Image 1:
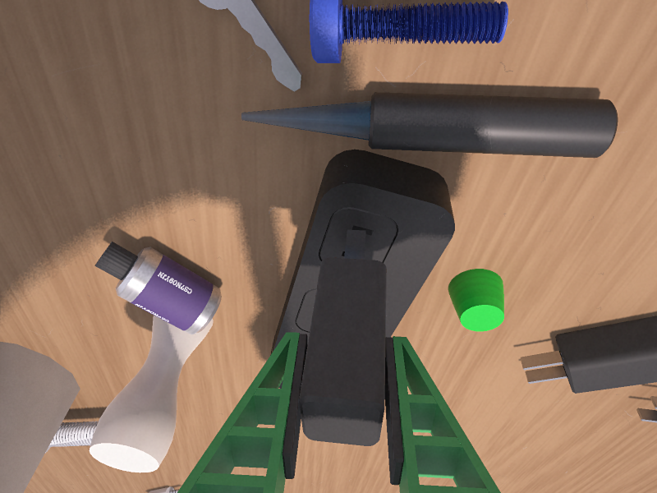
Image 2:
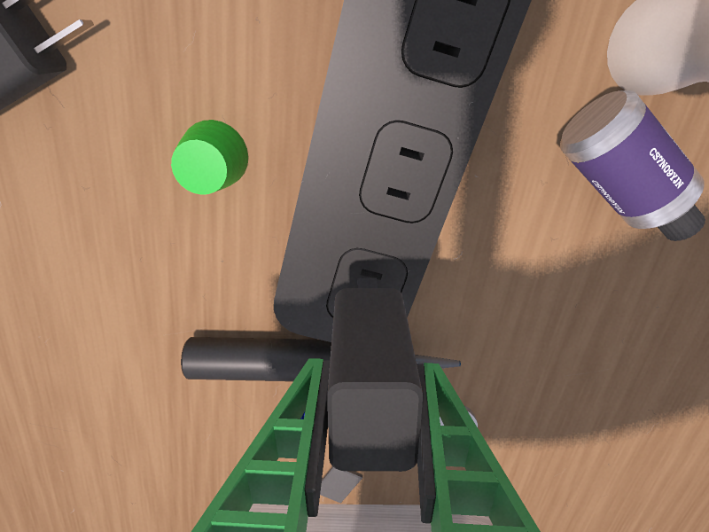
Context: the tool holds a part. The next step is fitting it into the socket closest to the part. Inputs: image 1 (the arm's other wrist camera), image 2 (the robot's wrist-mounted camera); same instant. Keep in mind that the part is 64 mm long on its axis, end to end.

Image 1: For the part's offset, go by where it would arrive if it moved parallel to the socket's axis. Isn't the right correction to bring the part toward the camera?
No
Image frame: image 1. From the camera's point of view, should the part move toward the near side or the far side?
Toward the far side.
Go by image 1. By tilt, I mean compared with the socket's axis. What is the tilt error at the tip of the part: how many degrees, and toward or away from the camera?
3° toward the camera
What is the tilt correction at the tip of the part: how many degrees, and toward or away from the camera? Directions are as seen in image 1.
3° away from the camera
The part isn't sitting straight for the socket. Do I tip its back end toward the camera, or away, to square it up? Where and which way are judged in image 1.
Toward
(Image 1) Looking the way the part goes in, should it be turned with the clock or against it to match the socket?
With it
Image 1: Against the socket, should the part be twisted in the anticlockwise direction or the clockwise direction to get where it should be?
clockwise
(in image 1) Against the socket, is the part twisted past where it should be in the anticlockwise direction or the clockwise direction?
anticlockwise
